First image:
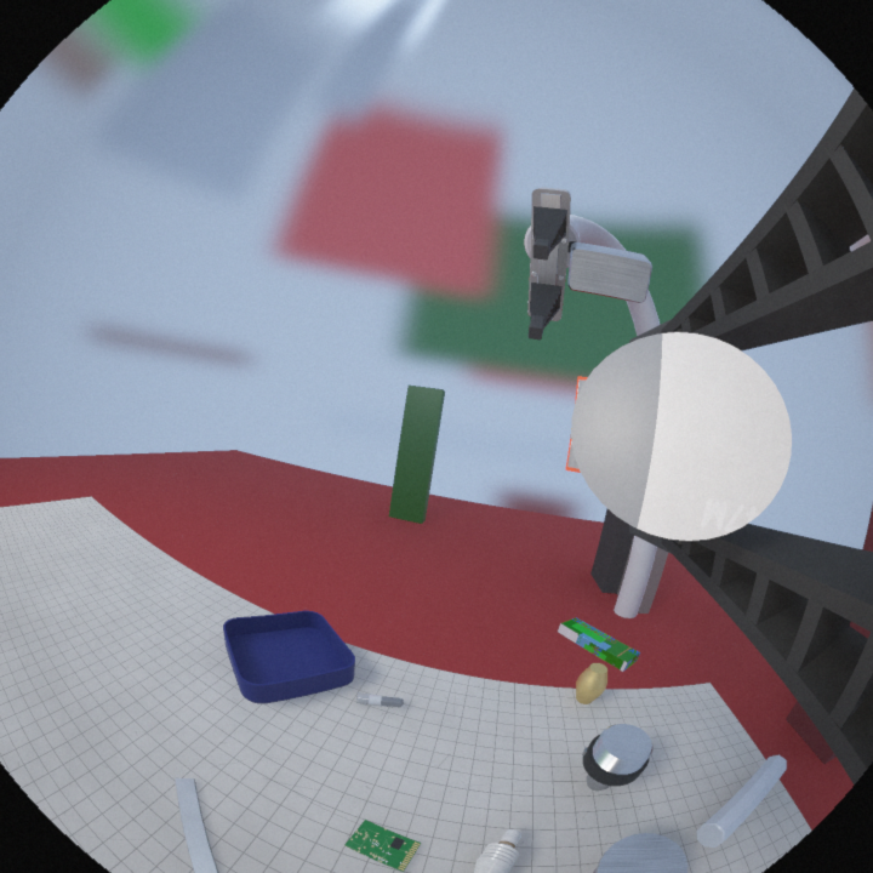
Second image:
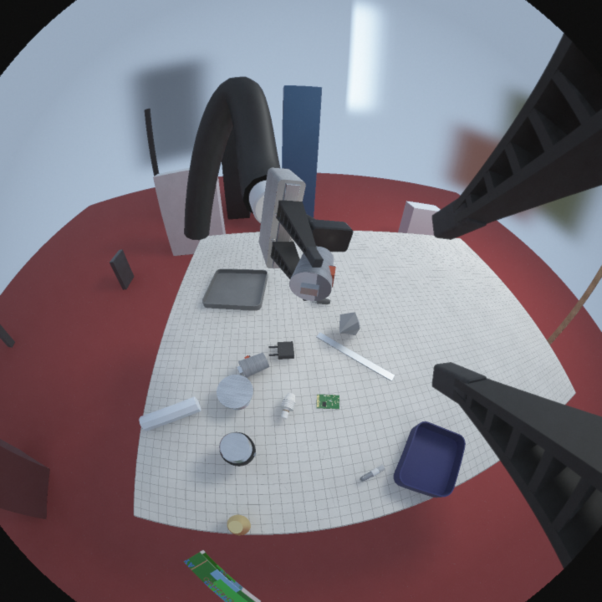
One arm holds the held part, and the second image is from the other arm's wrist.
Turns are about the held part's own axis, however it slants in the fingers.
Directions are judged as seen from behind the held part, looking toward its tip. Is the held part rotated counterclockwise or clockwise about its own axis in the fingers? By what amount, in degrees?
Clockwise, 8°
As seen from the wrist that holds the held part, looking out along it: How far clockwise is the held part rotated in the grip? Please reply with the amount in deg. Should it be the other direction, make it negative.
8
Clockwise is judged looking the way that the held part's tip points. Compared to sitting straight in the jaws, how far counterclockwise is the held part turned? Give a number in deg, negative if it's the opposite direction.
-8
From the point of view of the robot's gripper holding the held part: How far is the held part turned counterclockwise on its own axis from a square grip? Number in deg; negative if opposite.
-8
